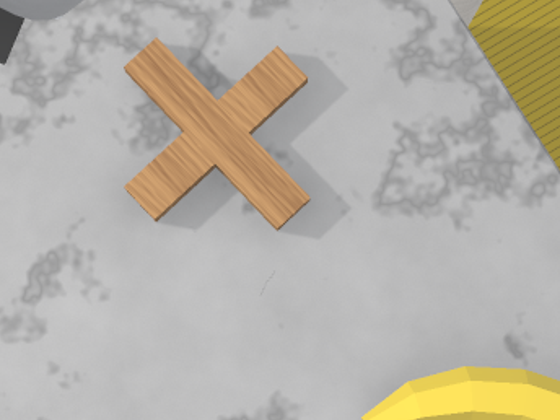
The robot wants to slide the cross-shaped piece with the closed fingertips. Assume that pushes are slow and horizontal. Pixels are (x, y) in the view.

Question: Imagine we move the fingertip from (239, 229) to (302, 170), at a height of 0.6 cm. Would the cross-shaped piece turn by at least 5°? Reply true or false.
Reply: true
